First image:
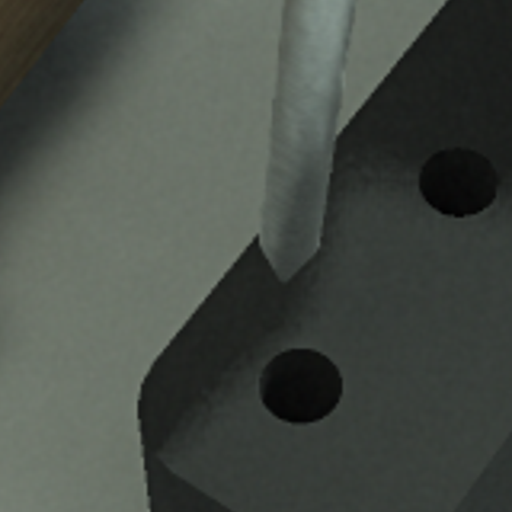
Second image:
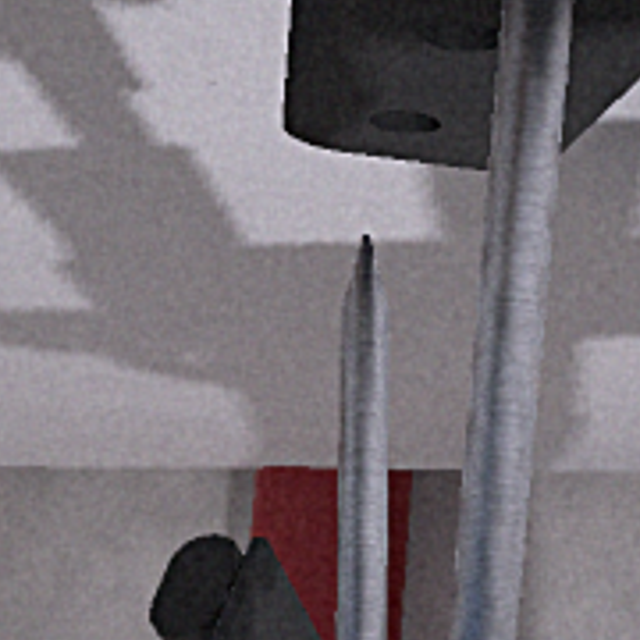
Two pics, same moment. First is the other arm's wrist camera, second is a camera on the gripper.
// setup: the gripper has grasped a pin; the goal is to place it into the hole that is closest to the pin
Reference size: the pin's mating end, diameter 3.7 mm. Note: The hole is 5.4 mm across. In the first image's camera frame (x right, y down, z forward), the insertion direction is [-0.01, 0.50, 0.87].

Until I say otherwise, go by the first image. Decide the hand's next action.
Tilt the pin's rear end 4° left, pivoting on its tip. Shift the pin 1 mm right and 3 mm towards the camera. Then guide it straight in.
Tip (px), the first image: [284, 278]
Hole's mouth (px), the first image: [300, 385]
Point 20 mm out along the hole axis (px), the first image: [300, 235]
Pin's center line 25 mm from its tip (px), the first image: [310, 72]
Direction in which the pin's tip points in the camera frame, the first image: [-0.07, 0.47, 0.88]
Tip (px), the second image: [365, 235]
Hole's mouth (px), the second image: [404, 122]
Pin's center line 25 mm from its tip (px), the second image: [361, 575]
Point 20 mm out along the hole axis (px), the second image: [383, 393]
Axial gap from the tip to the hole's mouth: 9 mm
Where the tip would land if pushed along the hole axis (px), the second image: [375, 110]
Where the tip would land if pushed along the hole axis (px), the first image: [284, 343]

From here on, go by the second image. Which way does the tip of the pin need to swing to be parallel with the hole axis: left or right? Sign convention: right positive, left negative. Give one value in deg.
+4

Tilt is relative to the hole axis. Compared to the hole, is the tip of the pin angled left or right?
Left.
